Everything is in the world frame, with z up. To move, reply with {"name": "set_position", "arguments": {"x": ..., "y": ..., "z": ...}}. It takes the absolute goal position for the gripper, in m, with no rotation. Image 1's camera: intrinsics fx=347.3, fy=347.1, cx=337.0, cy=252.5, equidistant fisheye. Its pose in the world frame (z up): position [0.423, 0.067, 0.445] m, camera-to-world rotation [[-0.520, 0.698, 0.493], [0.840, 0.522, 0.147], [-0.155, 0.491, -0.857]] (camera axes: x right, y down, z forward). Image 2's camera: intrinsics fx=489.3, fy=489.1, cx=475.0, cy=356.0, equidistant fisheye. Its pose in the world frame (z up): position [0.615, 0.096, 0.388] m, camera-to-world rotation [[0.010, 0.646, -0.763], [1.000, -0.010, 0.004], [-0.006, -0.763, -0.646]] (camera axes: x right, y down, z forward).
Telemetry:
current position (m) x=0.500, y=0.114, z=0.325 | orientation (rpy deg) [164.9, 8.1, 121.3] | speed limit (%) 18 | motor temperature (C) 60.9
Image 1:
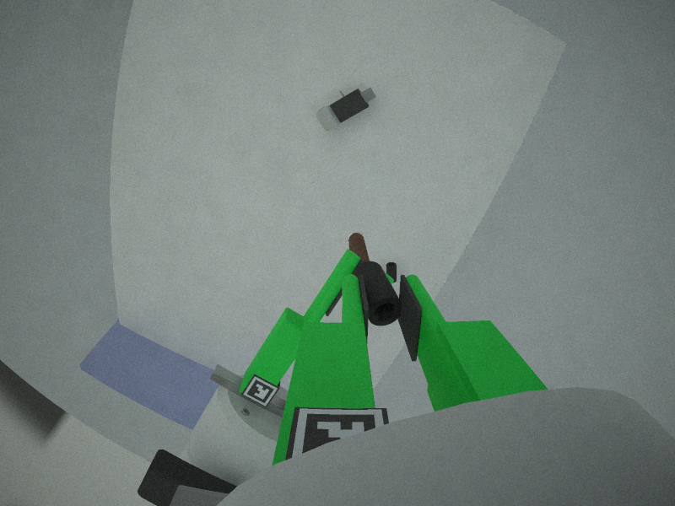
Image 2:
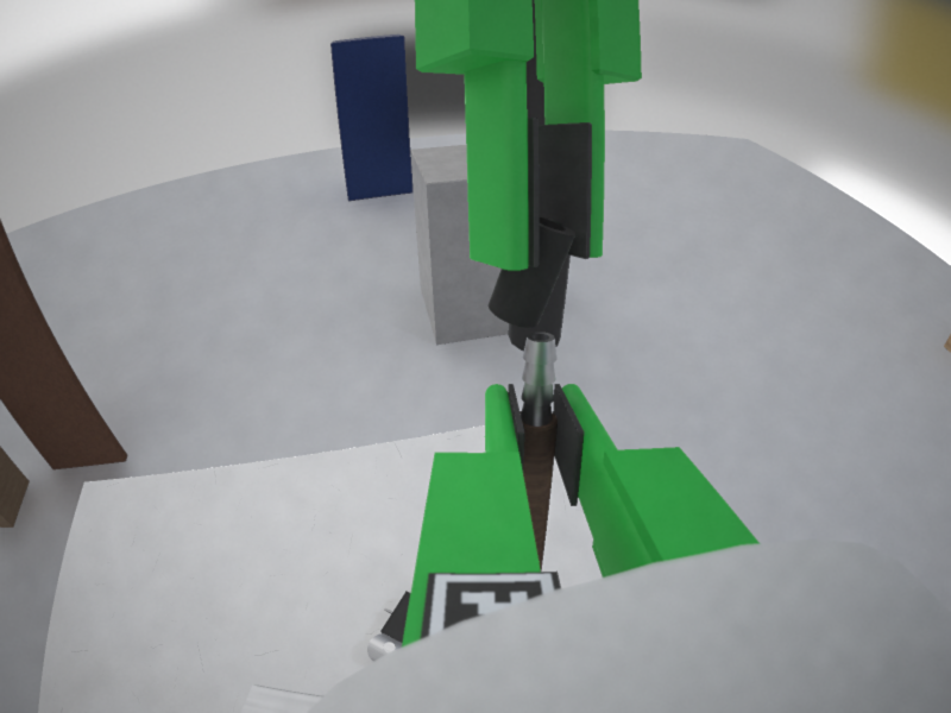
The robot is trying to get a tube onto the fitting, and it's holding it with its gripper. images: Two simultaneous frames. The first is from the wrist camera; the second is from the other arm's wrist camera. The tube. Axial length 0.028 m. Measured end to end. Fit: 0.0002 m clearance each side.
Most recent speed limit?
18%
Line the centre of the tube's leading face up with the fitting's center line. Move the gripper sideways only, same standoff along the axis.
{"name": "set_position", "arguments": {"x": 0.510, "y": 0.121, "z": 0.328}}
